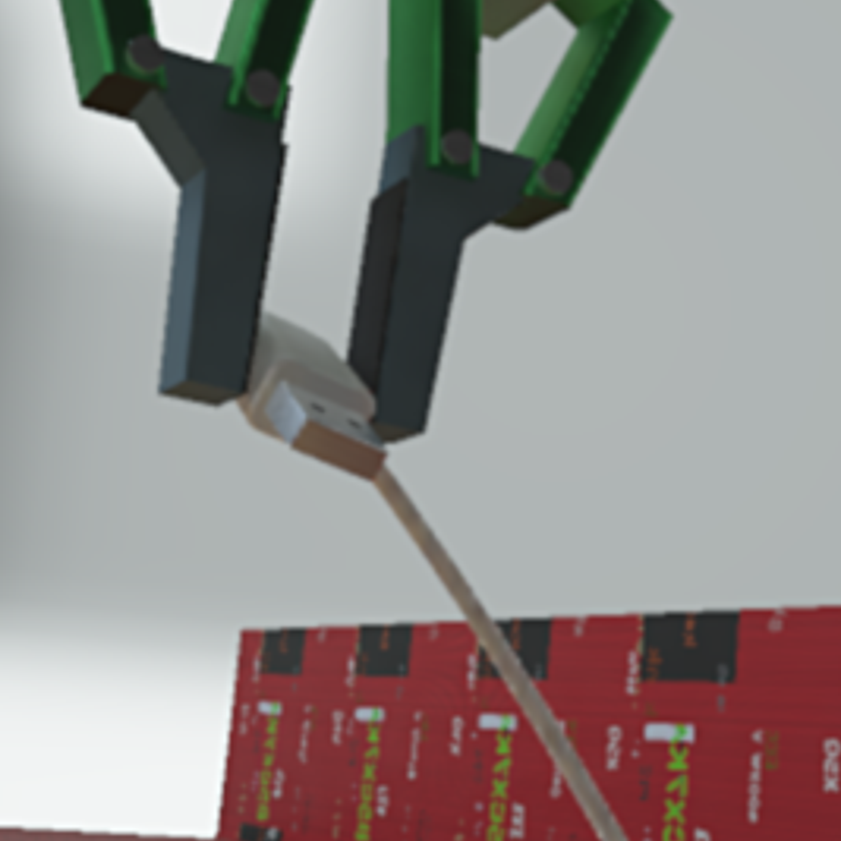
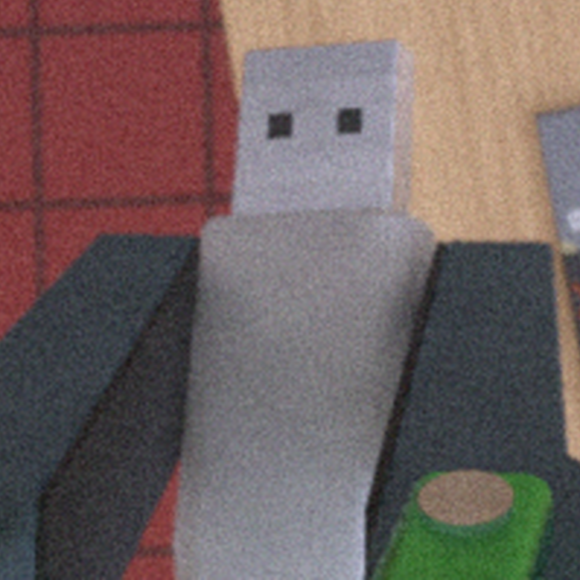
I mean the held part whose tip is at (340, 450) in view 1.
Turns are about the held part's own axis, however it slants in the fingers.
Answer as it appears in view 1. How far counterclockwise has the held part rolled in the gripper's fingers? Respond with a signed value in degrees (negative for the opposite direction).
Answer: -11.3

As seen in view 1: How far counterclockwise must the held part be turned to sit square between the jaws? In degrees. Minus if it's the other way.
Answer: 11.3
